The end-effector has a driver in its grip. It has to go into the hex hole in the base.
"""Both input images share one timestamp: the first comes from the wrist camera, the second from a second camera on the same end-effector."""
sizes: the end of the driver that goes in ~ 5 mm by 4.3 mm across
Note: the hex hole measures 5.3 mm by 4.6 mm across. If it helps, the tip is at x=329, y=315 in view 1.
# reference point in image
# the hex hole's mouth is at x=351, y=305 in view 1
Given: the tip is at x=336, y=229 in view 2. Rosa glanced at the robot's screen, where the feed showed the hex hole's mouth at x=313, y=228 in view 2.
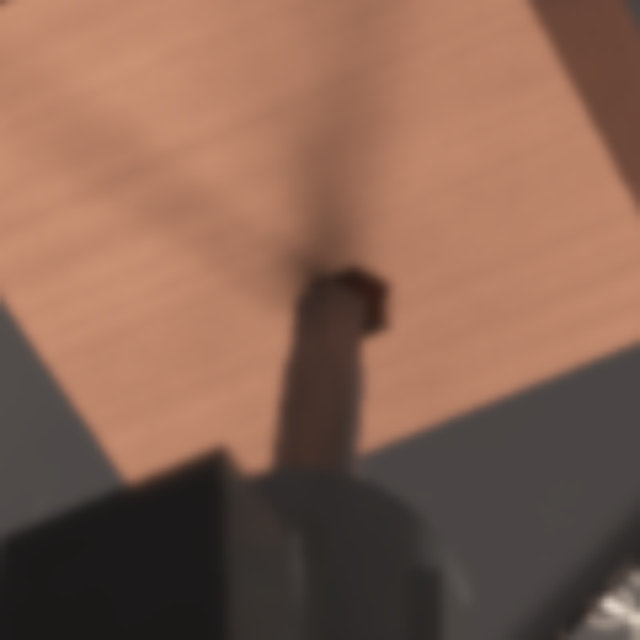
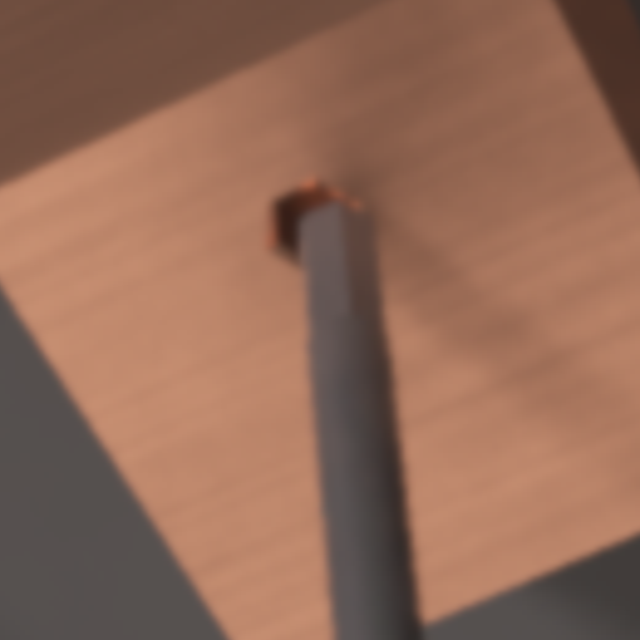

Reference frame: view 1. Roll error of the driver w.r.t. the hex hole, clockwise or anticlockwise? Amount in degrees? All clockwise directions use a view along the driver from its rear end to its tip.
0°

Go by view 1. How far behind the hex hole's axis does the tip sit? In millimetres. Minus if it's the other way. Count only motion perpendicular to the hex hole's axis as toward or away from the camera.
0.2

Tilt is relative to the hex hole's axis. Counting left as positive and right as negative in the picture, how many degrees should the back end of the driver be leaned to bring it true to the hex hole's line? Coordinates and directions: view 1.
-3°

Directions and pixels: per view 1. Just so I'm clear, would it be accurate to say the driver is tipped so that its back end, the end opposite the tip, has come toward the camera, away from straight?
Yes

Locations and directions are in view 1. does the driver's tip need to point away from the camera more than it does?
no

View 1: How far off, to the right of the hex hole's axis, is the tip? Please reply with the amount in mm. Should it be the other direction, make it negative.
-1.4

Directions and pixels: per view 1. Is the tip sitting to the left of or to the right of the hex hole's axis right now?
Left
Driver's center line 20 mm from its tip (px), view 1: x=317, y=440
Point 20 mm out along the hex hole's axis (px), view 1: x=362, y=505
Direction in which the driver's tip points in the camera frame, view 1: [0.02, -0.44, 0.90]
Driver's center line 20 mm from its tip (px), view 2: x=361, y=469
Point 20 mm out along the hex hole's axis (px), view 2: x=313, y=395
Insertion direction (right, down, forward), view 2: [-0.04, -0.65, 0.76]
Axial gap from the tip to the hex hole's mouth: 0.7 mm
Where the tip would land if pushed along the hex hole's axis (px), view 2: x=336, y=224
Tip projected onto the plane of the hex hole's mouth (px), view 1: x=329, y=308

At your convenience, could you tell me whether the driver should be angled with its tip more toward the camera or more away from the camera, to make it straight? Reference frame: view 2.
Away

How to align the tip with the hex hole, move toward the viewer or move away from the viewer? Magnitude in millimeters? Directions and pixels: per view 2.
0.3 mm away

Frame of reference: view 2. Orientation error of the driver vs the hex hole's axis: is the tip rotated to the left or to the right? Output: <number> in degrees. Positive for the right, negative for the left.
-4
